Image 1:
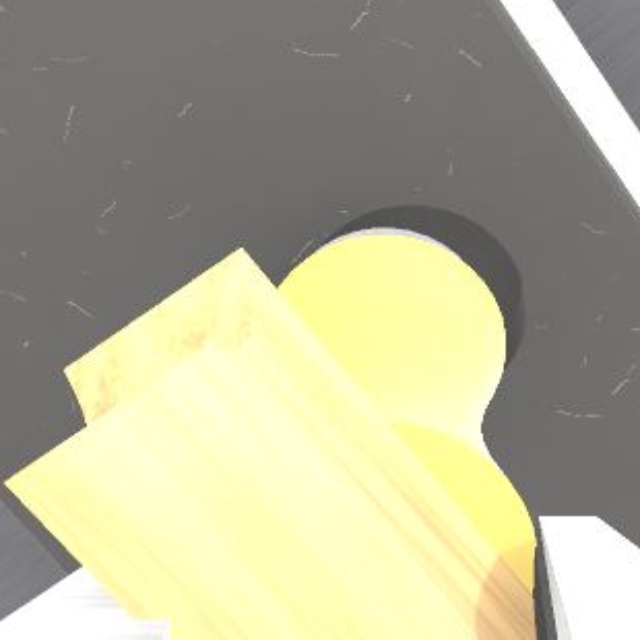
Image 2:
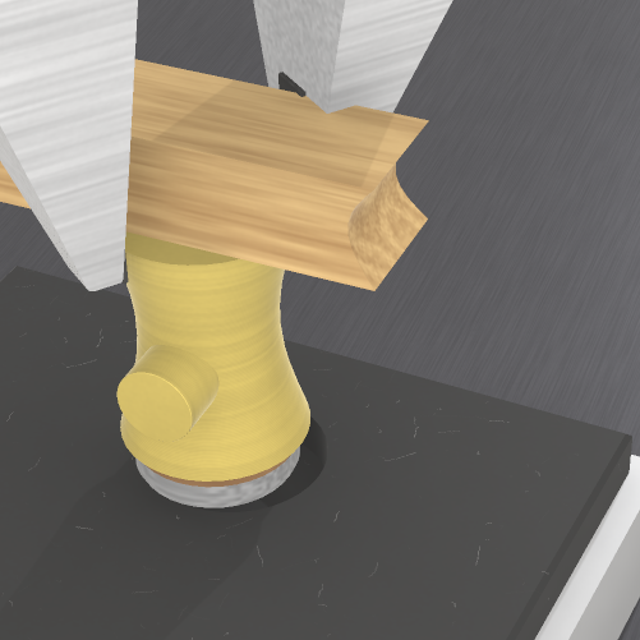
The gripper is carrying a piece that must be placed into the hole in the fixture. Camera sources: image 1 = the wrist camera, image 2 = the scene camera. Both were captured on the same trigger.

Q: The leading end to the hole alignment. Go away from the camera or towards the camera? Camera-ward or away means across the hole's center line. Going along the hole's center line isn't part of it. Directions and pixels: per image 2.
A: Away
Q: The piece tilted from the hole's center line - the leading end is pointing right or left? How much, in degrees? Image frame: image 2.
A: 0 degrees
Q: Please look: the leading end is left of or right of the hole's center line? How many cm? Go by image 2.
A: Left, 0.25 cm
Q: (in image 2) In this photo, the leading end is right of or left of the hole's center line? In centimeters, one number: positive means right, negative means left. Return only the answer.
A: -0.25
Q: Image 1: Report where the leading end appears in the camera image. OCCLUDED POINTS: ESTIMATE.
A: x=384, y=318
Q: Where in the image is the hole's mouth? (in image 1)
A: x=411, y=312
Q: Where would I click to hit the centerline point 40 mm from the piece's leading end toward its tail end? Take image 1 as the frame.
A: x=373, y=557
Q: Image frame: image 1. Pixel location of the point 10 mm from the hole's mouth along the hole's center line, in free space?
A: x=411, y=357
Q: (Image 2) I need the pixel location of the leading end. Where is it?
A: x=218, y=456
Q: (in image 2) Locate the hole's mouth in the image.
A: x=236, y=451
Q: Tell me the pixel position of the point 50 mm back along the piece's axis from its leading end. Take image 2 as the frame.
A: x=195, y=144
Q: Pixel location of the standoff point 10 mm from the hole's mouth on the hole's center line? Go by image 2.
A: x=232, y=395
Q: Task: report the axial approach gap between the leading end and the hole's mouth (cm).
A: 0.07 cm
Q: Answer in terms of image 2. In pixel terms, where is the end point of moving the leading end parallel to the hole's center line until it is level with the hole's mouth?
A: x=218, y=460
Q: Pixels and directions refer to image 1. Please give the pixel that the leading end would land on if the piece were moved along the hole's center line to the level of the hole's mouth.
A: x=385, y=315
